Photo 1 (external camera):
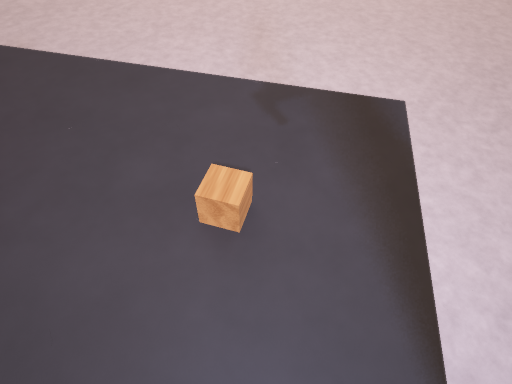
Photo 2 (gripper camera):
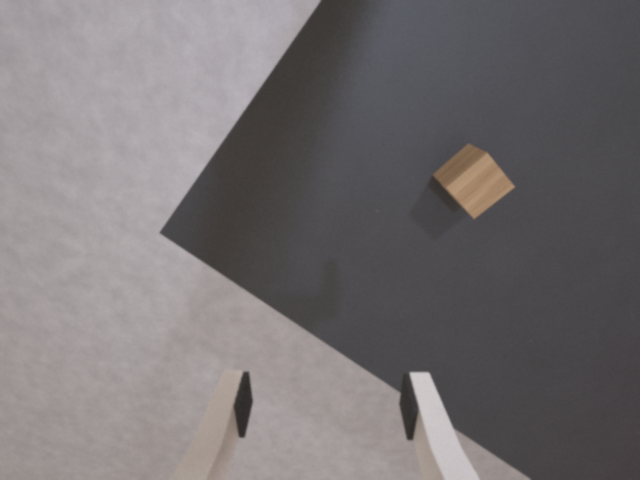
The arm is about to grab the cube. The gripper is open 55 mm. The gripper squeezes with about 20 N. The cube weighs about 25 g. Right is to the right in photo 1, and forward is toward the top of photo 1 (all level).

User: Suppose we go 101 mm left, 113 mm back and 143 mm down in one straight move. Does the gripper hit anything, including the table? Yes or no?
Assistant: No
